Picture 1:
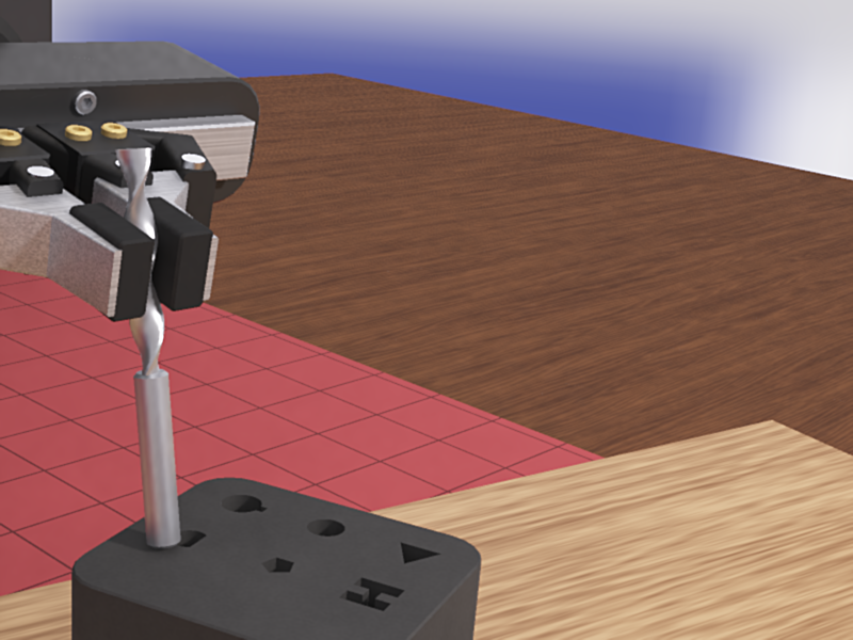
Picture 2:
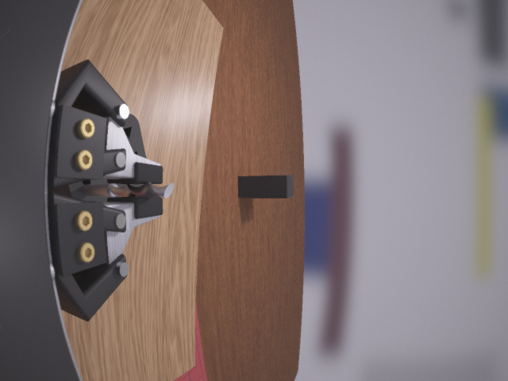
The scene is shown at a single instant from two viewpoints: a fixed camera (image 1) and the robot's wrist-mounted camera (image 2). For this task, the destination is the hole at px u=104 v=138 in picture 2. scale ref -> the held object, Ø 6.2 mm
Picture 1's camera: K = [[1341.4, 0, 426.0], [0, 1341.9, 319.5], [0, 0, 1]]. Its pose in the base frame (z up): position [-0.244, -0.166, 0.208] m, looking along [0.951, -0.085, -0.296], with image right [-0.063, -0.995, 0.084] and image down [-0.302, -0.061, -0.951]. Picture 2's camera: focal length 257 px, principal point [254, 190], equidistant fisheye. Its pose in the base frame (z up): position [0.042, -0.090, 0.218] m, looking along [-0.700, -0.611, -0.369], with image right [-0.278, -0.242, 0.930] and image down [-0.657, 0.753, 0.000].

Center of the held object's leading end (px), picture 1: [164, 544]
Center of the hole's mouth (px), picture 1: [326, 527]
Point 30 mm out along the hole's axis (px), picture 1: [335, 383]
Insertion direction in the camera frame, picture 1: [-0.08, 0.95, 0.30]
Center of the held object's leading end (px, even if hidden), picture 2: [88, 190]
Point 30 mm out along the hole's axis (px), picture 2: [138, 130]
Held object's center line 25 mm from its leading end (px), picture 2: [106, 190]
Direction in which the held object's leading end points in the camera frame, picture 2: [-0.85, 0.00, 0.52]
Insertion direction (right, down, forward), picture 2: [-0.93, 0.00, 0.37]
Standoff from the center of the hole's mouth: 0.8 mm
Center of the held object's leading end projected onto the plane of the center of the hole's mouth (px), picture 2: [87, 190]
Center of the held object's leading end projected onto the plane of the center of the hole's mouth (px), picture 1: [163, 547]
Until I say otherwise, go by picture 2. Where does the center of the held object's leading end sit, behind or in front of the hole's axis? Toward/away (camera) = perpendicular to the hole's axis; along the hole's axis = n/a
In front
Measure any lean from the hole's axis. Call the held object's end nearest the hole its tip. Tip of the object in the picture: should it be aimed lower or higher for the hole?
higher
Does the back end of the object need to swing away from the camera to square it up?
Yes
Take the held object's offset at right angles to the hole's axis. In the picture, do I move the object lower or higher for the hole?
Move it higher in the picture.
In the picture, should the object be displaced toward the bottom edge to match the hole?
No
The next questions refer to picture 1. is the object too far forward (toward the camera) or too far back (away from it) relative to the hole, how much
too far forward, 10.3 mm
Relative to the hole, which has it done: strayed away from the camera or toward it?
toward
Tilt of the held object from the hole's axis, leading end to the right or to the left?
Right
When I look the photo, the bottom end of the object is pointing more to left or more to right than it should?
right
